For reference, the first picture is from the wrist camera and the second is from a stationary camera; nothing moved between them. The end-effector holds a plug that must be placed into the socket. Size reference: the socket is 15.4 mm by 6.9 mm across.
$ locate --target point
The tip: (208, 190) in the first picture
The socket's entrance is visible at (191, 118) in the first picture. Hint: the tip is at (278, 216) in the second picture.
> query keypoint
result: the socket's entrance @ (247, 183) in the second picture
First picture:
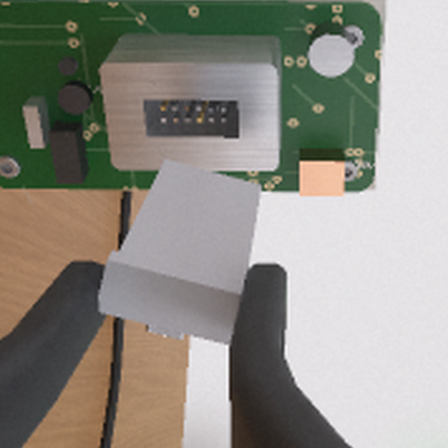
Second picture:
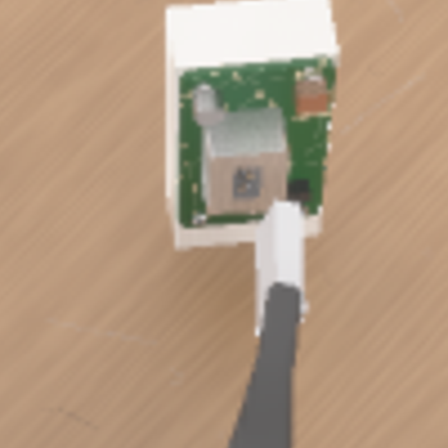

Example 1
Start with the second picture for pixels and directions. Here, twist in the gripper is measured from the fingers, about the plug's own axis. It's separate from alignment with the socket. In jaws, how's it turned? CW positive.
+16°
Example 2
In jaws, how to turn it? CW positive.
-16°
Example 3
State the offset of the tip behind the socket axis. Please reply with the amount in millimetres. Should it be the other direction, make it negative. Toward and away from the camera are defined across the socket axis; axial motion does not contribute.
-3.5
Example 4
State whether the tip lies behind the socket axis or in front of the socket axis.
In front
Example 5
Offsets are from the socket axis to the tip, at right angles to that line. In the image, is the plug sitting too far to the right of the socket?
Yes
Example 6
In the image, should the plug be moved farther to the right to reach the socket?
No
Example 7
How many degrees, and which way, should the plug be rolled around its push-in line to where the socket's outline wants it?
16° counterclockwise.
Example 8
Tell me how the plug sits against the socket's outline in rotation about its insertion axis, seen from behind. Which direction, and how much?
Clockwise, 16 degrees
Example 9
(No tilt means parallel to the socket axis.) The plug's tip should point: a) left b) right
a
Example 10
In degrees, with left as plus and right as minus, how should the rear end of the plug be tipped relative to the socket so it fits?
-7°
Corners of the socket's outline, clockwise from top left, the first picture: (142, 99), (238, 100), (239, 137), (146, 136)
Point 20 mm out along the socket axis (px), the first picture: (168, 186)
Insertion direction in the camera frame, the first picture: [0.01, -0.43, 0.90]
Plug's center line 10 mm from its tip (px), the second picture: (279, 252)
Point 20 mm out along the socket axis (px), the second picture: (258, 254)
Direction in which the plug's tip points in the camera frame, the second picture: [0.05, -0.80, 0.59]
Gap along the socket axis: 12.2 mm
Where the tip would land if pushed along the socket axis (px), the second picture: (270, 172)
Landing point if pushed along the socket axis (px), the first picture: (218, 149)
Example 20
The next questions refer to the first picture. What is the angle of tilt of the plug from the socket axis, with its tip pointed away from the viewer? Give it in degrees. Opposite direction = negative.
7
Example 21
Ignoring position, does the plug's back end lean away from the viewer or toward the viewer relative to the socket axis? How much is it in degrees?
7° toward
